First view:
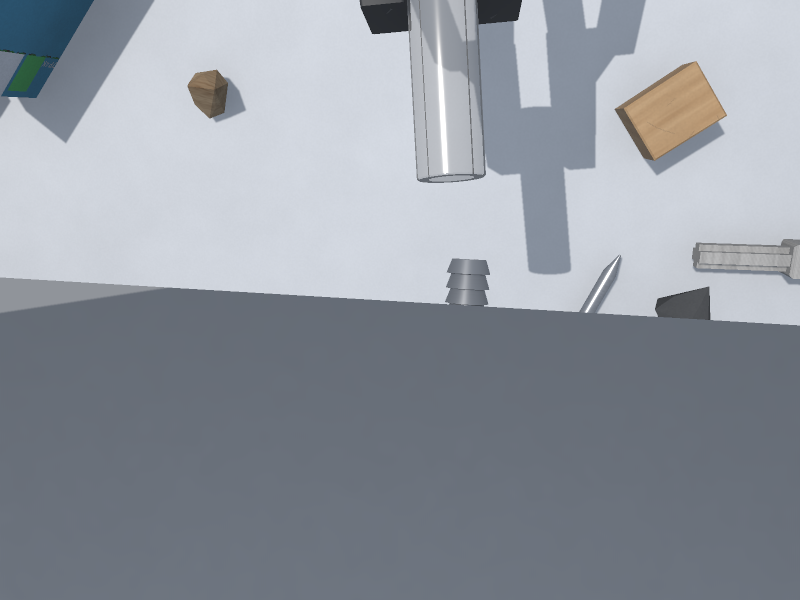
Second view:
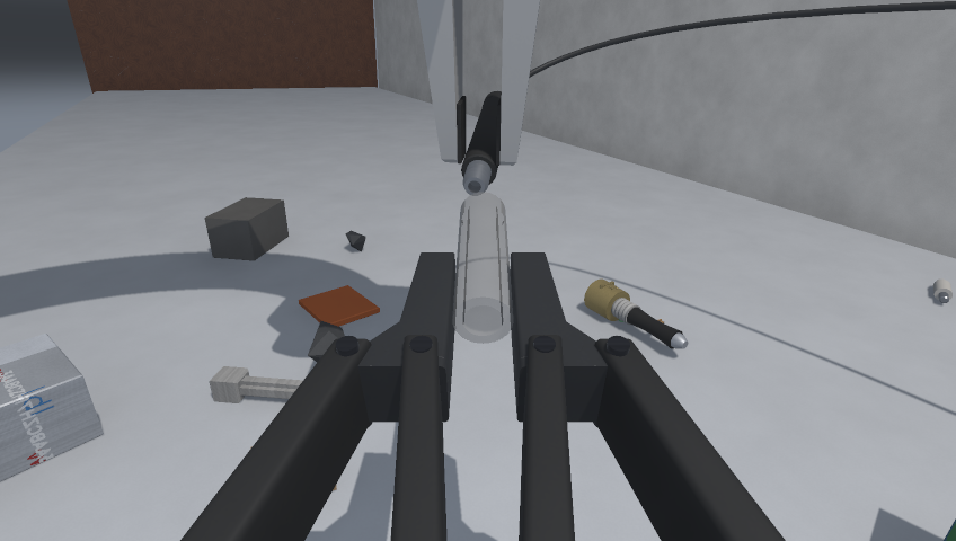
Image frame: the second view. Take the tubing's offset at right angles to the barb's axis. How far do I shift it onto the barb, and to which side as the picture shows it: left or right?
4.9 mm to the left
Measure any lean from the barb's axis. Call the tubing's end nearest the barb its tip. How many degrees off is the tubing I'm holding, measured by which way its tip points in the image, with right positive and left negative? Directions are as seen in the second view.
-6°
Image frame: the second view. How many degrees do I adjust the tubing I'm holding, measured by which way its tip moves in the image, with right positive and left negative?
6°
